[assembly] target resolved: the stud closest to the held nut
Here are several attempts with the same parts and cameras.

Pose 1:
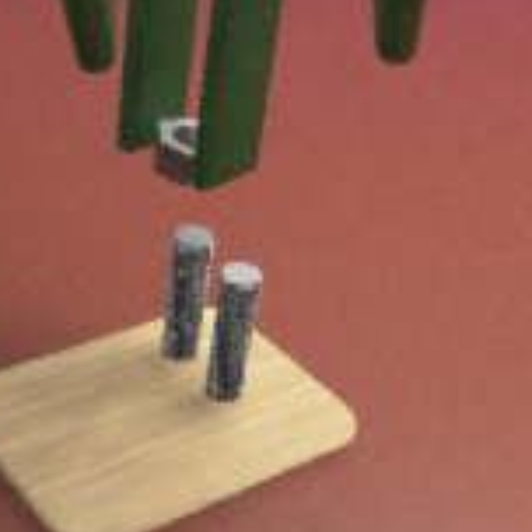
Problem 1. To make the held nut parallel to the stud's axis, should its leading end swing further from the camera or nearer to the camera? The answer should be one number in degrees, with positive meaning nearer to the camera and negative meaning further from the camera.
2

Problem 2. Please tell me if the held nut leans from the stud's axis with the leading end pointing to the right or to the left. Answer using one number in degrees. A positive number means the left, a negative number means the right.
8

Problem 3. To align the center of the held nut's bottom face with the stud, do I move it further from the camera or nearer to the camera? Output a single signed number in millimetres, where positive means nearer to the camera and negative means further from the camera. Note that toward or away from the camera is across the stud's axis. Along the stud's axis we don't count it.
1

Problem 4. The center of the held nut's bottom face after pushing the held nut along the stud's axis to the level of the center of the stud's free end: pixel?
[179, 229]

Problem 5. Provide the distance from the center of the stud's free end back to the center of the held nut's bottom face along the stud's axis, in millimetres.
13 mm

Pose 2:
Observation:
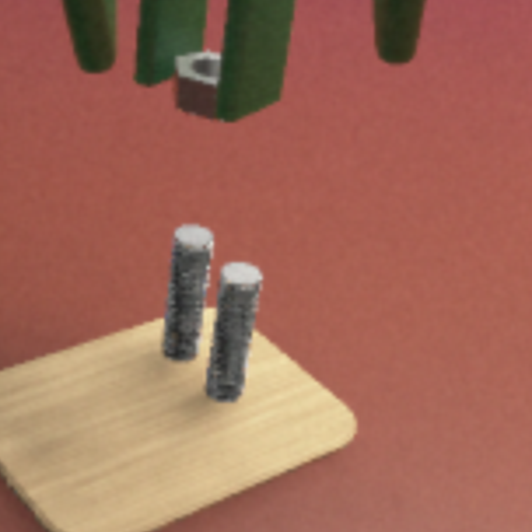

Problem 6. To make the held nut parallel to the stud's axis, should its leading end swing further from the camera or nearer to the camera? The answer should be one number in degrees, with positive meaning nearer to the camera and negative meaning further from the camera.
0

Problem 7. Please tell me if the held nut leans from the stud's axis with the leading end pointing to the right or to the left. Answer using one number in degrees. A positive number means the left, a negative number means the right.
0

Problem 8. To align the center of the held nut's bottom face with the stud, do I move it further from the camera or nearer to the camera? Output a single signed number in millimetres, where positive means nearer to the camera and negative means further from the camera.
0

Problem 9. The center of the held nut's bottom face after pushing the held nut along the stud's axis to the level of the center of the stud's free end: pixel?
[193, 234]

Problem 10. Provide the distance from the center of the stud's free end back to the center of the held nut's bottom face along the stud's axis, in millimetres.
27 mm
